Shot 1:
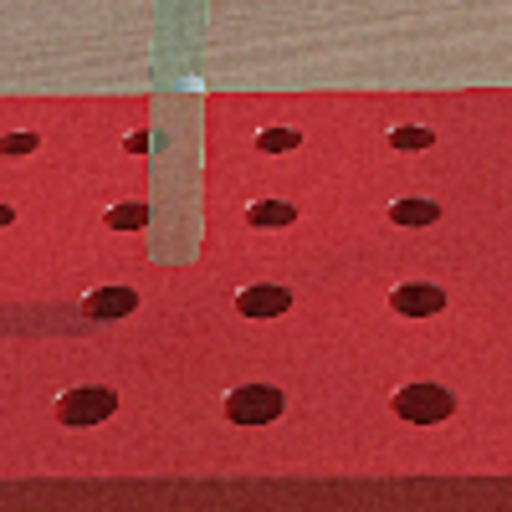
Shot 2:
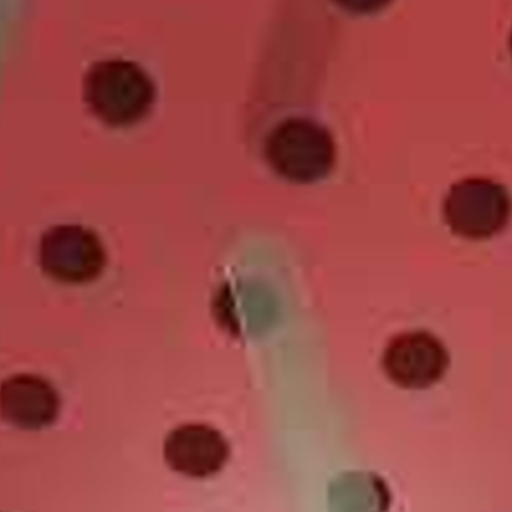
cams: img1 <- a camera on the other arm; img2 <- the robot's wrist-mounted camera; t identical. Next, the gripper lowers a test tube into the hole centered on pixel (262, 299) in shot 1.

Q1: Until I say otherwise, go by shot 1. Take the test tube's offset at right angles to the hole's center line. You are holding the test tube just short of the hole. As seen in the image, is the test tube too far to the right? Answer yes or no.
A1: No

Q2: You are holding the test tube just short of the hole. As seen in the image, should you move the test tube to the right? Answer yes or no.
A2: Yes

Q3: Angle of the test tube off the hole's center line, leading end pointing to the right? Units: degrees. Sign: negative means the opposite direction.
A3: -7

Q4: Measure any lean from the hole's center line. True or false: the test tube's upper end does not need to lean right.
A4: true

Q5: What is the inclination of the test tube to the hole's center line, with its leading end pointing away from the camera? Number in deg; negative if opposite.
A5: -18

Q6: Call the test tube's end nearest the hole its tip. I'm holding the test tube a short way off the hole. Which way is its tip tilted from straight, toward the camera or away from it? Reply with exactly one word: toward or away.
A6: toward

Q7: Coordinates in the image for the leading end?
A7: (173, 258)

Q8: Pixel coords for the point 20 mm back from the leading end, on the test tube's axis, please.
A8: (177, 128)

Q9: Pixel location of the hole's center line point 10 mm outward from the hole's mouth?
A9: (259, 246)

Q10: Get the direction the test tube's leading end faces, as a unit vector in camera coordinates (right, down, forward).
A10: [-0.05, 0.97, 0.22]

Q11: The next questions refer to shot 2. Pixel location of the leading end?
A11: (257, 254)

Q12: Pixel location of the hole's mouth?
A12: (245, 308)

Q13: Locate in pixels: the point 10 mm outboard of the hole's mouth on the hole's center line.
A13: (236, 348)

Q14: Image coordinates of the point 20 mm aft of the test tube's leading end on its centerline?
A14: (290, 362)

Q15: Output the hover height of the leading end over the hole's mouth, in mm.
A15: 8.9

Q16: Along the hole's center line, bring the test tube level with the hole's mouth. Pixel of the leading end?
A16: (264, 222)

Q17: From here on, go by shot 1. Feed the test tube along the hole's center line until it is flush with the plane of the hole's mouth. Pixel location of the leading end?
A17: (178, 305)
